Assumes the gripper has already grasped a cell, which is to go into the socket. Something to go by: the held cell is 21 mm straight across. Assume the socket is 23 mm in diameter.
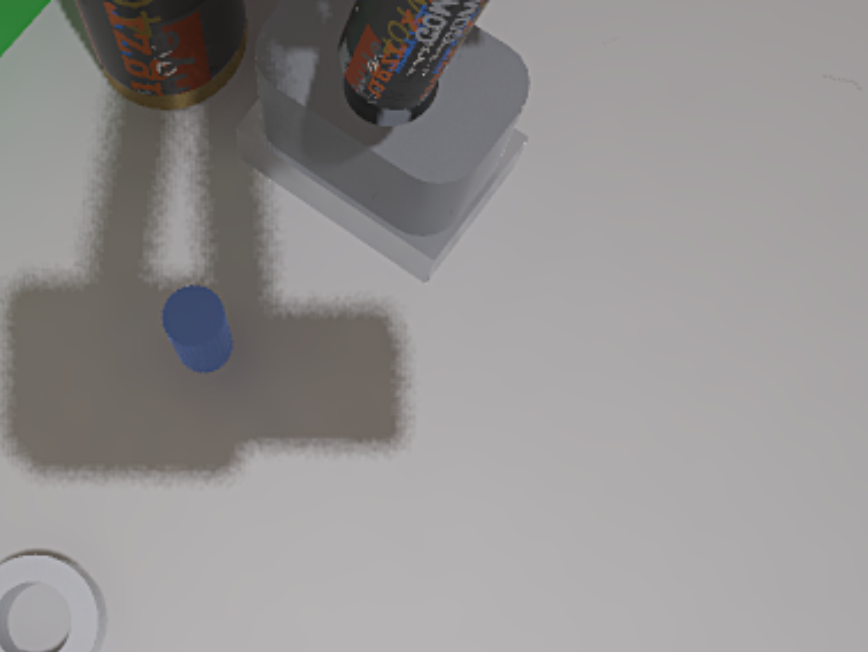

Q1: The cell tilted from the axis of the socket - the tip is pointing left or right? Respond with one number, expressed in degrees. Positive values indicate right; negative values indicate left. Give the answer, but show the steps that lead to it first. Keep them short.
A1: Tip at [387, 60]
10 mm back along its center line: [409, 19]
If it were straight, that would be at [394, 17]
The difference has a component of 15.5 px right
At about 5.42 px/mm, that's 15.5 / 5.42 = 2.9 mm
Its top leans asin(2.9 / 10) = 17° that way, so its tip points left
Final answer: -17

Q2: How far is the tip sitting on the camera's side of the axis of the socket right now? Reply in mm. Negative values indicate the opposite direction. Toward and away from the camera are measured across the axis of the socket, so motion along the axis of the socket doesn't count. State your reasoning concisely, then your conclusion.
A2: Tip at [387, 60], socket at [390, 81]
Gap along the axis ≈ 27.5 mm
Pushed straight in, it lands at [374, 152]
Its miss has a component of 72.0 px towards the camera
Scale that way ≈ 3.93 px/mm
Offset = 72.0 / 3.93 = 18.3 mm
Final answer: 18.3

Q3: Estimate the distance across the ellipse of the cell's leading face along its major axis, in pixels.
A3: 108

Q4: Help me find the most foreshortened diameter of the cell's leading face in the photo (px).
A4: 89

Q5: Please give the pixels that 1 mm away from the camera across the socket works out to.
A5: 3.9
